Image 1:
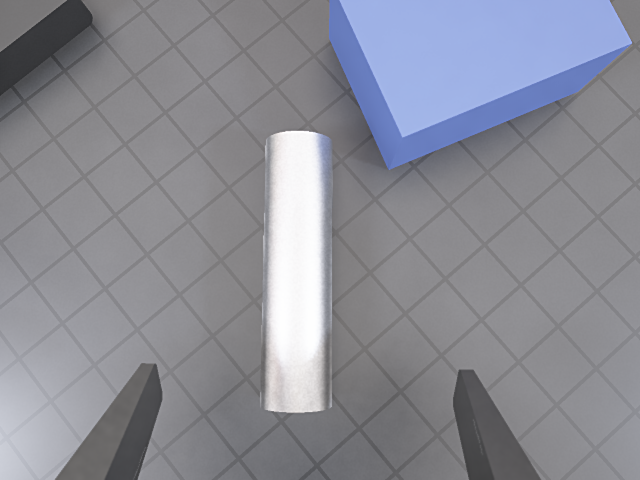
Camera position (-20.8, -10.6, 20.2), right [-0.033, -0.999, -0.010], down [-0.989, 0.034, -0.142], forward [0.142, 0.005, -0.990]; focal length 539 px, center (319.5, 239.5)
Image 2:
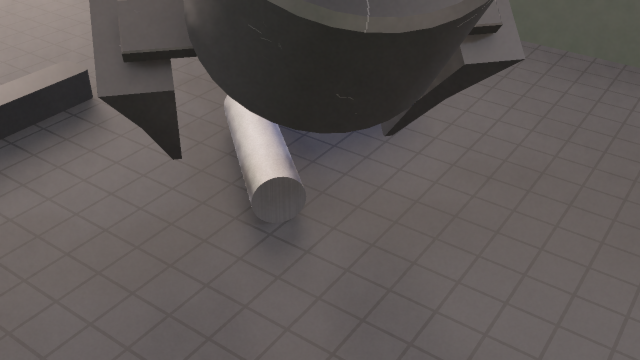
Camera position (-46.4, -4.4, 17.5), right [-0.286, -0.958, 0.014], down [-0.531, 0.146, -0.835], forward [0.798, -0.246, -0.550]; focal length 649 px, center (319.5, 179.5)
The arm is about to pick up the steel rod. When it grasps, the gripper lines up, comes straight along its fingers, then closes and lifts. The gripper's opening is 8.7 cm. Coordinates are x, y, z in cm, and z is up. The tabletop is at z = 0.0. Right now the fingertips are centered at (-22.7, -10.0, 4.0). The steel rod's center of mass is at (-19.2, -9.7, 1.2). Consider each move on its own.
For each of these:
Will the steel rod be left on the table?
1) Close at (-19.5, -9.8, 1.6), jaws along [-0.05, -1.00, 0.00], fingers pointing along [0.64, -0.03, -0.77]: No.
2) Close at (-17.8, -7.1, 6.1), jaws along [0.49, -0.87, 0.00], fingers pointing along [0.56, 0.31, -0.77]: Yes.
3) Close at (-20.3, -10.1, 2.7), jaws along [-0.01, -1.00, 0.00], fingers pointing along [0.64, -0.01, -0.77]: Yes.
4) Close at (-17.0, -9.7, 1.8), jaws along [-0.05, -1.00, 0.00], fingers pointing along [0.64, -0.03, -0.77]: No.
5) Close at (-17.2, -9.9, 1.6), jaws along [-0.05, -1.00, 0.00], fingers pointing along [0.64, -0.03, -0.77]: No.
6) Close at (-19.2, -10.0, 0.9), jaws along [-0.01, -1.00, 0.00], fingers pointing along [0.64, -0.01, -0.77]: No.
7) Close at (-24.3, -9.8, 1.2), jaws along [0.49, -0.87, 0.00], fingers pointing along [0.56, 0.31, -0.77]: Yes.
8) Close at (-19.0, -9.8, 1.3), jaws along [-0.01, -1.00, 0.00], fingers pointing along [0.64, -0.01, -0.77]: No.
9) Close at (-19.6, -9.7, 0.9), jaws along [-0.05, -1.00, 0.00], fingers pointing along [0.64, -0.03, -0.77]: No.
